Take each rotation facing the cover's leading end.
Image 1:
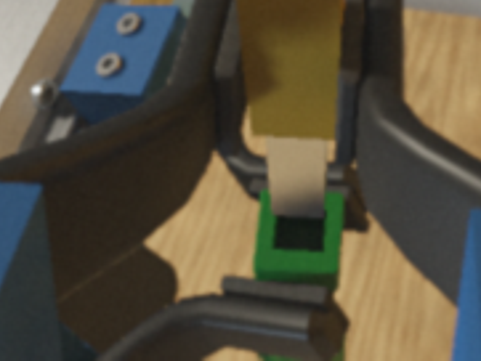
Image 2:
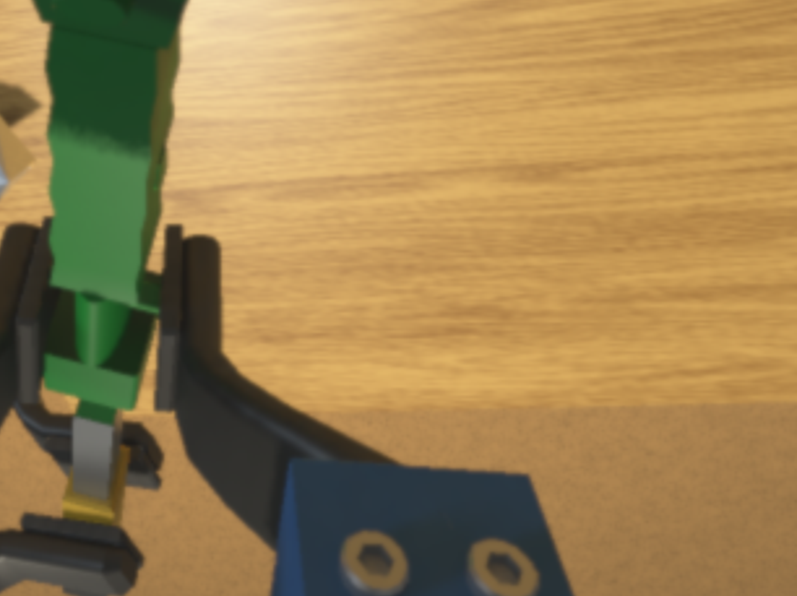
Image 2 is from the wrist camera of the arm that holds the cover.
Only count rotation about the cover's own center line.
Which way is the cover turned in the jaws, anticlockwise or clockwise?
anticlockwise
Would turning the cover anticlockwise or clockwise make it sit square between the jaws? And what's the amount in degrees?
clockwise, 10°
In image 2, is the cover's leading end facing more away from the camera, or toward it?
away
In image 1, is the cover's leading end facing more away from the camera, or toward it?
toward
